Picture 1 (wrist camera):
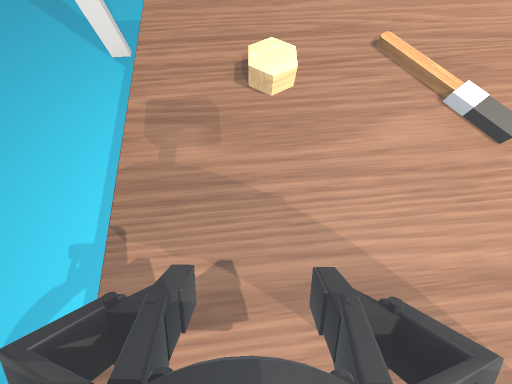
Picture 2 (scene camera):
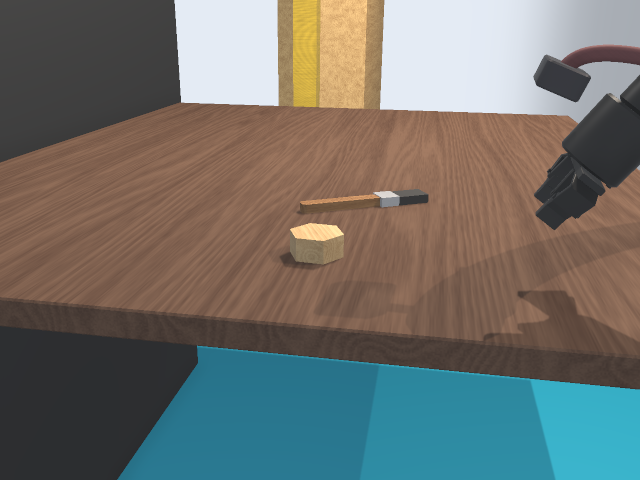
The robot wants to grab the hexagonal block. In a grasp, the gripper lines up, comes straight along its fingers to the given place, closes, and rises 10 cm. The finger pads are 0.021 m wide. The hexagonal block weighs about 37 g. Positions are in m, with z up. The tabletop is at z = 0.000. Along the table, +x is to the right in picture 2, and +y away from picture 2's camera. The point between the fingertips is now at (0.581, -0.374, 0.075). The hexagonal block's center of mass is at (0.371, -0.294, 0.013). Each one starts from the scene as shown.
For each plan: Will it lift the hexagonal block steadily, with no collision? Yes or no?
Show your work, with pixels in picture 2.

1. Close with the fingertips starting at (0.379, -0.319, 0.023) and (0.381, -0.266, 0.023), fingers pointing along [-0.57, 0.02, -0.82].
Open fingertips: (324, 242) and (325, 226)
Their height above the table: 0.023 m
Way in: a finger hits the hexagonal block at (326, 240).
Answer: No

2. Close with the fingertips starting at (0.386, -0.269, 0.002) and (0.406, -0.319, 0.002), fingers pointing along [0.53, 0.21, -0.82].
Open fingertips: (330, 245) and (349, 261)
Their height above the table: 0.002 m
Way in: a finger hits the hexagonal block at (303, 225).
Answer: No
